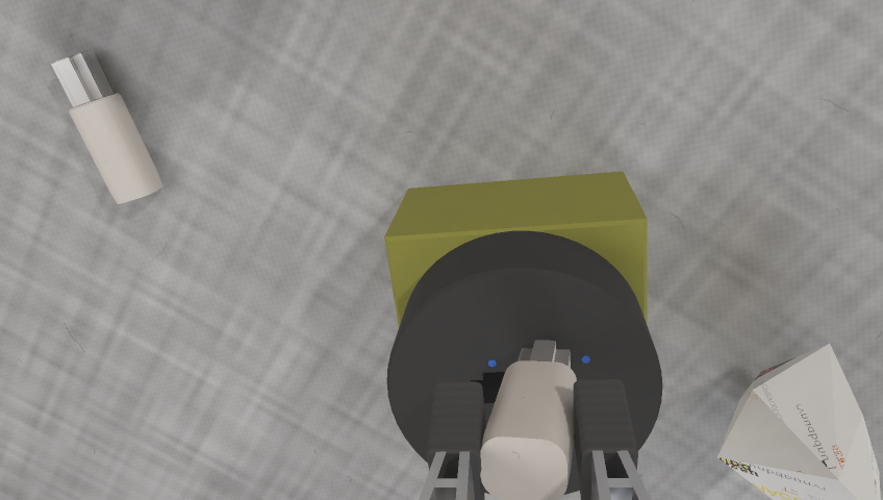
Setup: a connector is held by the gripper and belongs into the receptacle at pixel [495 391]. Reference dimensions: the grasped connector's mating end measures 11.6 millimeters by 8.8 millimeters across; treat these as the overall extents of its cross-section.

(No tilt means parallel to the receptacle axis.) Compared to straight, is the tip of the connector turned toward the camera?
No
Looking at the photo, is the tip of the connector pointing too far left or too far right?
It's pointing too far right.
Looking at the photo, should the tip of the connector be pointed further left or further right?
It should be pointed further left.
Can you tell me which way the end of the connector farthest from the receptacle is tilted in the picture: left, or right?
Left
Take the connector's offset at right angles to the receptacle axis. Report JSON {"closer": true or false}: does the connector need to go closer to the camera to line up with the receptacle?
{"closer": false}
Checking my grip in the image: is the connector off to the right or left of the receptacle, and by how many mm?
Right, 13 mm
